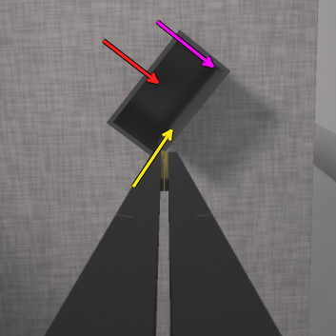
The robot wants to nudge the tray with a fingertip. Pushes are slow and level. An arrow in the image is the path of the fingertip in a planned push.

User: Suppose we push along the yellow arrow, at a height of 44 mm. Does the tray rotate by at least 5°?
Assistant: Yes.

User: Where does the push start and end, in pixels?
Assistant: From (133, 185) to (171, 130)
